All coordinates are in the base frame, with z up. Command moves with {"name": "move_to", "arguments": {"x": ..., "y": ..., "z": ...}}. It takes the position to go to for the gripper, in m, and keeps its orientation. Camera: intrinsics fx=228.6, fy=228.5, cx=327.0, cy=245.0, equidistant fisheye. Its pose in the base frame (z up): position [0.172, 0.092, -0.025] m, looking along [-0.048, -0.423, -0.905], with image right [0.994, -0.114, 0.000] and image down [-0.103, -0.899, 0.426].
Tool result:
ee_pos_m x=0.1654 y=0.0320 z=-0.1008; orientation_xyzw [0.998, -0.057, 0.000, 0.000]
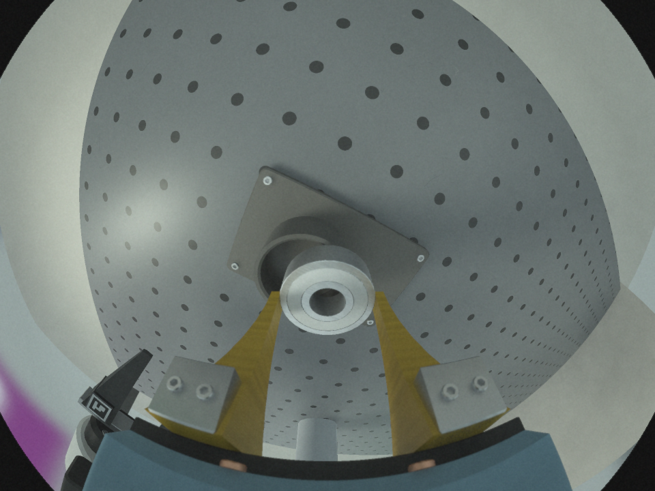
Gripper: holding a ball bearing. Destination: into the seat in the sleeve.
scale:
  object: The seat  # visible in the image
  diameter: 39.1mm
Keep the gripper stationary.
{"name": "move_to", "arguments": {"x": 0.1654, "y": 0.0320, "z": -0.1008}}
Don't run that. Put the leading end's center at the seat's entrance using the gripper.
{"name": "move_to", "arguments": {"x": 0.1543, "y": 0.0346, "z": -0.1018}}
